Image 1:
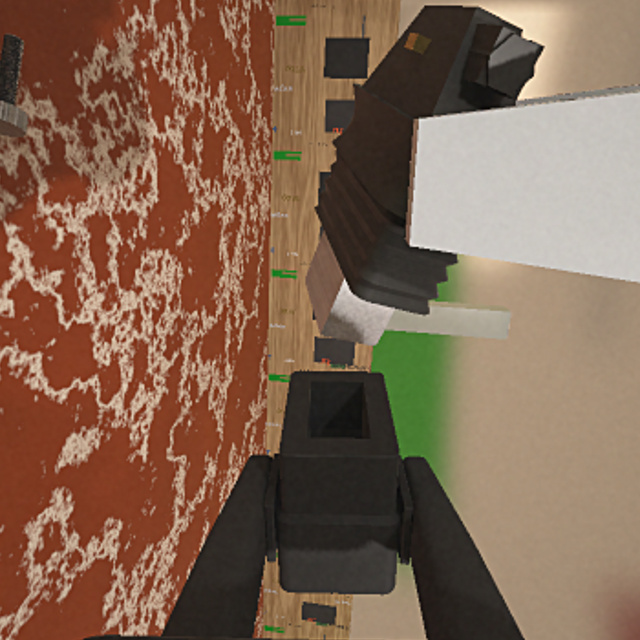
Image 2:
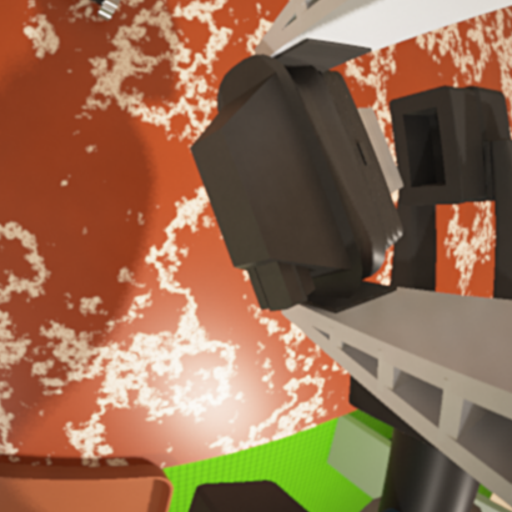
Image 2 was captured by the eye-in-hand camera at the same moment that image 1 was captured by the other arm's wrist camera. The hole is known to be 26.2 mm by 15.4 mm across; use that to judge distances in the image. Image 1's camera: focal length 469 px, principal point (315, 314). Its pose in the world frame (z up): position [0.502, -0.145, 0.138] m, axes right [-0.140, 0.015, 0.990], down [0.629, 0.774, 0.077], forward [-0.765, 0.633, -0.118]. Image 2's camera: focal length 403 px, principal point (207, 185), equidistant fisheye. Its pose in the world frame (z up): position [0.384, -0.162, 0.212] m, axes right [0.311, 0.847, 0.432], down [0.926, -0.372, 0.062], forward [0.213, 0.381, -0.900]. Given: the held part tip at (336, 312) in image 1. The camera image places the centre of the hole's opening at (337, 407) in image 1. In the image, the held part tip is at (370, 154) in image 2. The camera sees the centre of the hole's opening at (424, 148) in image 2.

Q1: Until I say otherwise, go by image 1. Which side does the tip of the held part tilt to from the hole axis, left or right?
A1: left
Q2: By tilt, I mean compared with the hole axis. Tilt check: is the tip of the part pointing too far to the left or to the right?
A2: left
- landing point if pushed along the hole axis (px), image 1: (335, 408)
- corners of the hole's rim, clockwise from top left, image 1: (310, 381), (363, 381), (370, 438), (307, 437)
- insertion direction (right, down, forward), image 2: [0.91, -0.09, 0.40]
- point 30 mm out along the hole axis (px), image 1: (339, 302)
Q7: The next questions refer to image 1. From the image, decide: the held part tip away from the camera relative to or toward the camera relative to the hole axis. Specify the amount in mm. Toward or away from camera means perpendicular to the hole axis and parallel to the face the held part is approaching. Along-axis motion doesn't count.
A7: toward, 1 mm
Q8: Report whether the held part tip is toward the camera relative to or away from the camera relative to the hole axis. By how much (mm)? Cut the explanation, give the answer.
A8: toward, 1 mm
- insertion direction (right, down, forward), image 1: [0.01, 0.92, 0.39]
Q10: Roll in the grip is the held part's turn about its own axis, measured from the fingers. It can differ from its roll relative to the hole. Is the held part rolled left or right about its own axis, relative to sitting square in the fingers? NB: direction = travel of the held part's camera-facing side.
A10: right
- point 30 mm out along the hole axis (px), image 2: (366, 151)
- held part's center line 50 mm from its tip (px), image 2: (276, 184)
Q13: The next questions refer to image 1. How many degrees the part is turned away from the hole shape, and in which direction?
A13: 12.6° counterclockwise
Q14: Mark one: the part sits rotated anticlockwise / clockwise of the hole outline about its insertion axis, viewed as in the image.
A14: anticlockwise
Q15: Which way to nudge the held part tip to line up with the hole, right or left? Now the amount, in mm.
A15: right, 1 mm
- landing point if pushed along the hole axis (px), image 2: (423, 150)
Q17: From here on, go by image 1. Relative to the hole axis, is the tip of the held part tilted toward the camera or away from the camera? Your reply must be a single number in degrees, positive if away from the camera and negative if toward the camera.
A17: 6.5
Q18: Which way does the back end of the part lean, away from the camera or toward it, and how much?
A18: Toward the camera, 6.5 degrees.
